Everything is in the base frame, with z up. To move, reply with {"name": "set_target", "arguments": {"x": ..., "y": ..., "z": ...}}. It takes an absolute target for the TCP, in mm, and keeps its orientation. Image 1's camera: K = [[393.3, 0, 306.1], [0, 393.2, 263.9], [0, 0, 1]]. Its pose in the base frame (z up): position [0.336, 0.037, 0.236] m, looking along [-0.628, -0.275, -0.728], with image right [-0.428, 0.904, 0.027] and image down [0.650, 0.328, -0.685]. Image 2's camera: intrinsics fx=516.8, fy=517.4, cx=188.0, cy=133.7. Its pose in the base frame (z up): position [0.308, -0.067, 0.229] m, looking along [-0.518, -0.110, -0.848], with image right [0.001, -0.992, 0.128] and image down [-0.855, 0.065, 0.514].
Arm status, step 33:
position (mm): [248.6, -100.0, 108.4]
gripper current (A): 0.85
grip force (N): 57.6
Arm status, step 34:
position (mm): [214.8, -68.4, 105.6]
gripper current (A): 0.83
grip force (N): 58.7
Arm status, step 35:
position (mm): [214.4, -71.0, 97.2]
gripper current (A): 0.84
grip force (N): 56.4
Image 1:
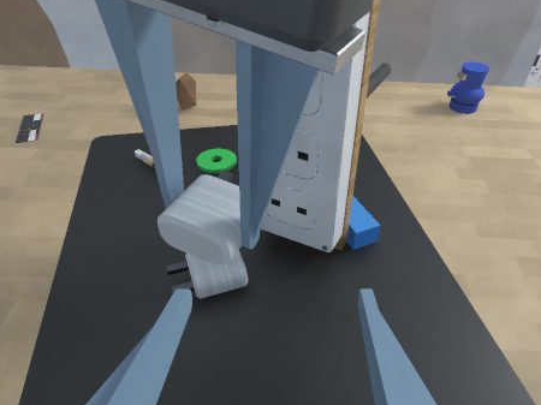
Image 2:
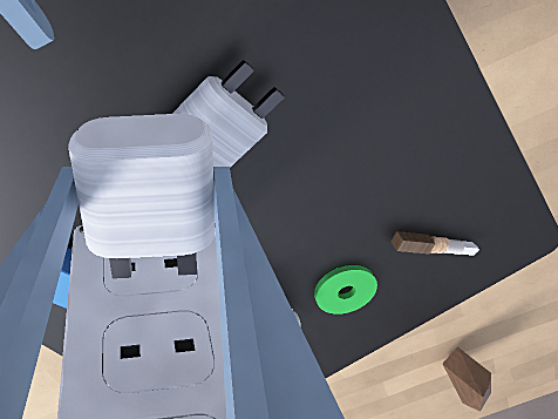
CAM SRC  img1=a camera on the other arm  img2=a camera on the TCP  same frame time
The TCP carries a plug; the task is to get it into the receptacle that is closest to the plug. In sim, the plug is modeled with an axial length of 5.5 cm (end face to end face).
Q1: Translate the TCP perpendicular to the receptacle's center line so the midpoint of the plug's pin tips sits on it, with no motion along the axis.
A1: {"name": "set_target", "arguments": {"x": 214.4, "y": -71.0, "z": 87.8}}
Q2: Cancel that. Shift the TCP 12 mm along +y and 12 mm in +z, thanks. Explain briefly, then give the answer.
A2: Now at [214.4, -71.0, 97.2]
Move by [0.0, 12.0, 12.0]
x: 214.4 + 0.0 = 214.4
y: -71.0 + 12.0 = -59.0
z: 97.2 + 12.0 = 109.2
So: {"name": "set_target", "arguments": {"x": 214.4, "y": -59.0, "z": 109.2}}
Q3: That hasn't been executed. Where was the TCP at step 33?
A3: [248.6, -100.0, 108.4]
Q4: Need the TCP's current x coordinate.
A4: 214.4 mm
